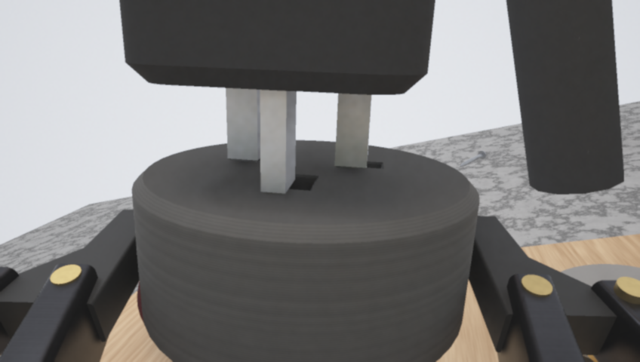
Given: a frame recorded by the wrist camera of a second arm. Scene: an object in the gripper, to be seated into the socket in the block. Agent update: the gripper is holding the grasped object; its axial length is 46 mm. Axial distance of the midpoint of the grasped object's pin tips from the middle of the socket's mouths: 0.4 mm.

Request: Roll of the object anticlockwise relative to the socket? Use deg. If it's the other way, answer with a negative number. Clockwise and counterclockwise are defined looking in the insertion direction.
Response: 0
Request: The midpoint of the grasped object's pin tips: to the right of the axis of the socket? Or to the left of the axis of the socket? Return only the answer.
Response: left
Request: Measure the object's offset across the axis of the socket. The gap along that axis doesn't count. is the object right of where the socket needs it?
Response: no
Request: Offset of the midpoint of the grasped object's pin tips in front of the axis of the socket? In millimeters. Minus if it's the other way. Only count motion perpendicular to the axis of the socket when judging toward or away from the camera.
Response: 5
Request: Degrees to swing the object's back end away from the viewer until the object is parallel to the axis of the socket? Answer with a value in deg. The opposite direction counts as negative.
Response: 1
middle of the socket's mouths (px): x=305, y=171
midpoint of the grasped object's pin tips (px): x=287, y=175
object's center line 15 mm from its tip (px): x=289, y=93
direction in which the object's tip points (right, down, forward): [-0.03, 0.96, 0.29]
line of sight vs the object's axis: 74 deg
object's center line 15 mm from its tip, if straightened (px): x=289, y=92
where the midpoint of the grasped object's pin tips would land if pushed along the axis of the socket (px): x=287, y=177
